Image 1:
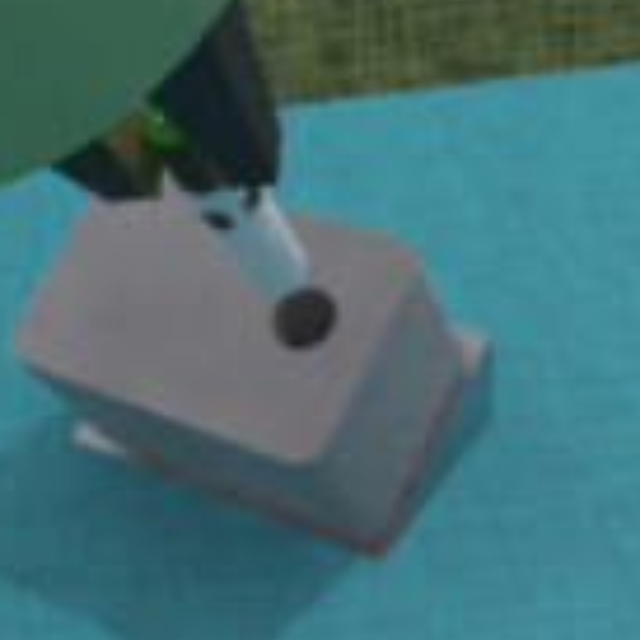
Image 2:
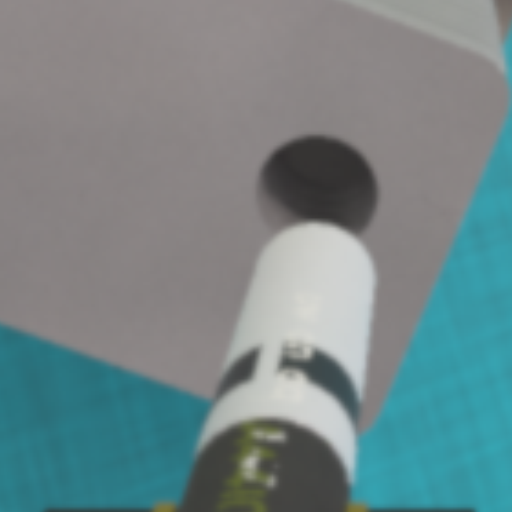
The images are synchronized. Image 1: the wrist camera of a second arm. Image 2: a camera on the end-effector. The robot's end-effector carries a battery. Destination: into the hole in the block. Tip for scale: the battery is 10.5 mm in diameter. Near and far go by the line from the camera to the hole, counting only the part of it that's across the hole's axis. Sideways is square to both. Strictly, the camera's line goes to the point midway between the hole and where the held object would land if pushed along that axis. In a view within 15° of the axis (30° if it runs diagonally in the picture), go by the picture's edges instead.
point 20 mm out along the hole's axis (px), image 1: (265,262)
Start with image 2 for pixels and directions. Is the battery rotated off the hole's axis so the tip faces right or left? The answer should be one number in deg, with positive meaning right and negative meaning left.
0
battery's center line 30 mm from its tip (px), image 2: (272,476)
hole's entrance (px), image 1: (303,318)
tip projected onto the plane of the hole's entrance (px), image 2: (332,200)
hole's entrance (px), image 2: (317,194)
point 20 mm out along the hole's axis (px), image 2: (295,279)
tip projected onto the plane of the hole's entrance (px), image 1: (311,321)
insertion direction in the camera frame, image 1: [0.33, 0.45, 0.83]
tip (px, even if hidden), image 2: (315,277)
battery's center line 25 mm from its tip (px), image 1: (222,189)
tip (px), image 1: (277,270)
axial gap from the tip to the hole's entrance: 0.0182 m
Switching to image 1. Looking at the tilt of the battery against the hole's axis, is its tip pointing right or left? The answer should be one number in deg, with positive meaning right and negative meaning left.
0
